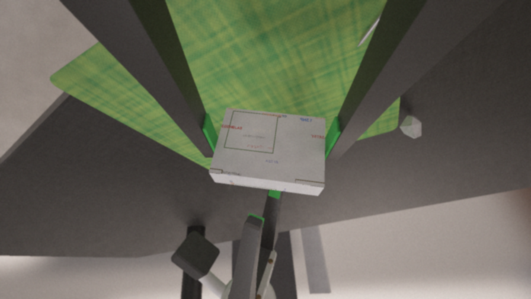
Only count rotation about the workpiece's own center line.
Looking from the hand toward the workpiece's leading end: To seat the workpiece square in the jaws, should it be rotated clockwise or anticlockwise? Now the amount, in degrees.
6° anticlockwise
